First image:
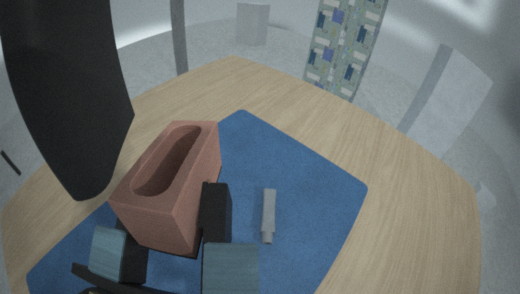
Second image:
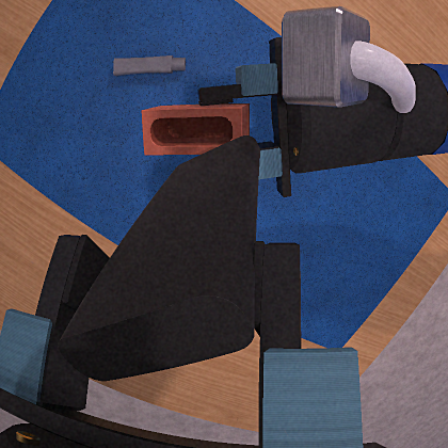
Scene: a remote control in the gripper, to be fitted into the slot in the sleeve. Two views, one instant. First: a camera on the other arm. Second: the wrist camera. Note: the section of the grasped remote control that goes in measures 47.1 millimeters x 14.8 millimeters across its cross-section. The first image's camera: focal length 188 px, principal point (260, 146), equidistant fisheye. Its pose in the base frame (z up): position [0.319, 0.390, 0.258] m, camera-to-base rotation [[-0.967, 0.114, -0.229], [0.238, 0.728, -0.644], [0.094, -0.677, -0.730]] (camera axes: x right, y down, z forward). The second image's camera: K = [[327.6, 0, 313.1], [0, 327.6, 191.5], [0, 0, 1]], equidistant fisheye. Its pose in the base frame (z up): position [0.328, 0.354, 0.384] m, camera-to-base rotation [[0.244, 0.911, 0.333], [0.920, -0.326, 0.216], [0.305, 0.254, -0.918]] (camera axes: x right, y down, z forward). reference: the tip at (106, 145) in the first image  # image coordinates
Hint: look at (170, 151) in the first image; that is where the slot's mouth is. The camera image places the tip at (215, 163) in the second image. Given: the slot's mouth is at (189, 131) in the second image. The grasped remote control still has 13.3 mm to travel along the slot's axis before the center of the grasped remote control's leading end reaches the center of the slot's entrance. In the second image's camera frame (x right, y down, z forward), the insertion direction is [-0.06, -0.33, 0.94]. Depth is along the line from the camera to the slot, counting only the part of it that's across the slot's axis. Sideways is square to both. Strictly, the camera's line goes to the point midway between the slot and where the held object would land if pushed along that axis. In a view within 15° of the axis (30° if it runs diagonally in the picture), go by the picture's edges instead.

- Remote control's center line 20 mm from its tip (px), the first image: (83, 88)
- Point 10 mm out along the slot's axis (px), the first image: (165, 128)
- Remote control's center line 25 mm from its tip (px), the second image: (207, 180)
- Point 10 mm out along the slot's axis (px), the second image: (184, 134)
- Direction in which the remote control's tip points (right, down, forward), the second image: [-0.14, -0.38, 0.92]
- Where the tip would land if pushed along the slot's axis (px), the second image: (221, 157)
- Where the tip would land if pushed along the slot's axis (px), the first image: (120, 176)
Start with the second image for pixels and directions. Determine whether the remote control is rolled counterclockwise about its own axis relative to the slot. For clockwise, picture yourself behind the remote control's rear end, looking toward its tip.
Yes
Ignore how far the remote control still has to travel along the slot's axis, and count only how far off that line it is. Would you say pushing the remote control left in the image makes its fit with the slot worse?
No
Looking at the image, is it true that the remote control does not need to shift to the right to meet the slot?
Yes
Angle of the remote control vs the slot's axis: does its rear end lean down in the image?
Yes
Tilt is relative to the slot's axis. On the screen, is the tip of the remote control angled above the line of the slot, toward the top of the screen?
Yes
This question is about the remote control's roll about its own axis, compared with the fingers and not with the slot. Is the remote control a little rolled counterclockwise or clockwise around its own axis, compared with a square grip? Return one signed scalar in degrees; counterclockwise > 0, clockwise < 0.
21
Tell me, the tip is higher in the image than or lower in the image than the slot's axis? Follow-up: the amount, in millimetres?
15 mm lower
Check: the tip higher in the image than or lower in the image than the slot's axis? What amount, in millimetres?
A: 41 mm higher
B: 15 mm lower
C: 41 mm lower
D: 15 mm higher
B
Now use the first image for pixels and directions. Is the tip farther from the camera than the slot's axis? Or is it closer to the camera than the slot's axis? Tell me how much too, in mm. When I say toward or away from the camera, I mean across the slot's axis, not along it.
3 mm closer
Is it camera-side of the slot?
Yes.
